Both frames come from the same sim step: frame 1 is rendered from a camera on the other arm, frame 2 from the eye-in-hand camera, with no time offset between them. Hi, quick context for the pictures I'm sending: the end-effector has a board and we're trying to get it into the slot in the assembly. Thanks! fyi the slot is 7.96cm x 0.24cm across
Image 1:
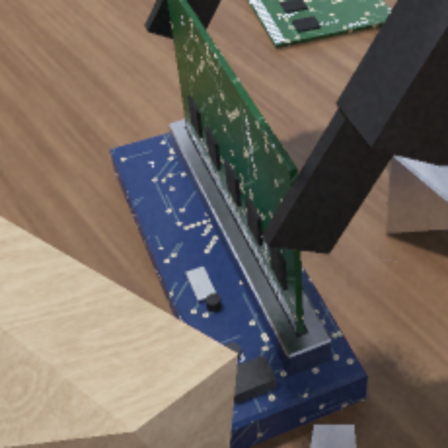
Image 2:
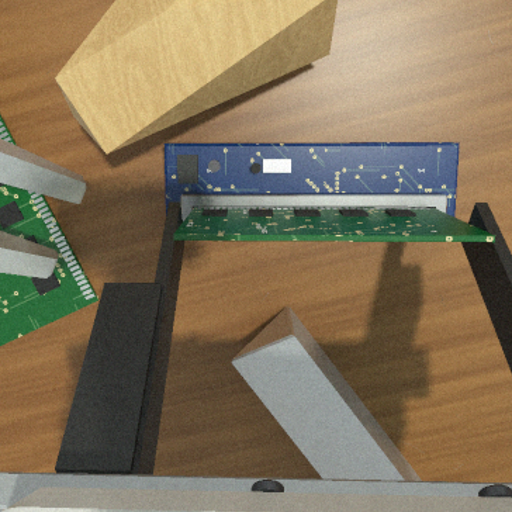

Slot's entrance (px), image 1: (238, 216)
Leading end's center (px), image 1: (237, 216)
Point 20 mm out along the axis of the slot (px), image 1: (232, 155)
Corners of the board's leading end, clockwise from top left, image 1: (187, 130), (193, 129), (301, 325), (294, 328)
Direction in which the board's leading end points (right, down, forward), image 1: [0.01, 0.77, 0.64]
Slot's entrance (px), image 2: (312, 210)
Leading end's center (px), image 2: (313, 209)
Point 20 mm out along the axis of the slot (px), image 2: (319, 220)
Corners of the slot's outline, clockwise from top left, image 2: (195, 206), (432, 207), (431, 214), (195, 213)
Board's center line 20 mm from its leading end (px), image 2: (320, 220)
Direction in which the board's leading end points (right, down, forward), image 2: [0.04, -0.16, 0.99]
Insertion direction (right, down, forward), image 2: [0.04, -0.16, 0.99]
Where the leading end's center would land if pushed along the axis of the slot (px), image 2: (313, 209)
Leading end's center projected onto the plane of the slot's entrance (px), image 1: (237, 216)
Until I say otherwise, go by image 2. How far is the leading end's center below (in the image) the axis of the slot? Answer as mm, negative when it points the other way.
0
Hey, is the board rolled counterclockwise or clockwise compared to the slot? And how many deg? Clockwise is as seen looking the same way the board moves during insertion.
0.0°
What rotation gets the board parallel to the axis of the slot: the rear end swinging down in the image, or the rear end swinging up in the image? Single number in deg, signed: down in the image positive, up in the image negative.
0.0
